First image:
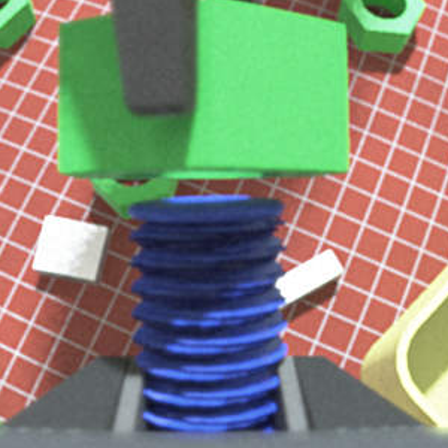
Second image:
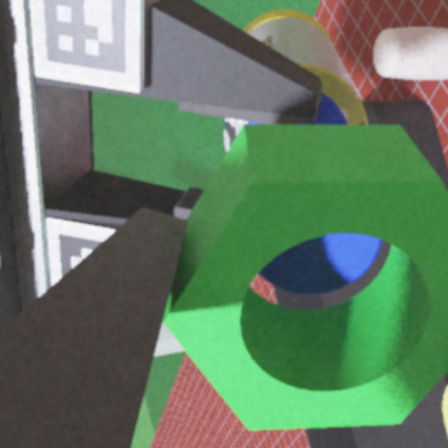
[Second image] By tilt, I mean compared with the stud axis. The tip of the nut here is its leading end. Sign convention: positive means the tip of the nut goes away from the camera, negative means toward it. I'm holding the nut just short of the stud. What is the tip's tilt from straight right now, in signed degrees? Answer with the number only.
-2

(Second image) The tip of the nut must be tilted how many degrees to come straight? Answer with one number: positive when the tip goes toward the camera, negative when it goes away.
-2°

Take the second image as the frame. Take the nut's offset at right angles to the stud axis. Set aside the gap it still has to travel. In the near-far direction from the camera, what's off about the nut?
It's too near the camera.

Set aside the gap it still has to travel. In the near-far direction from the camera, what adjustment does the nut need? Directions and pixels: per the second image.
Move it farther from the camera.

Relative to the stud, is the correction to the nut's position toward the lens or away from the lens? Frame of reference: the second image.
Away from the lens

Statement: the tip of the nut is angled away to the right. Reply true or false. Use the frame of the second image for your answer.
false
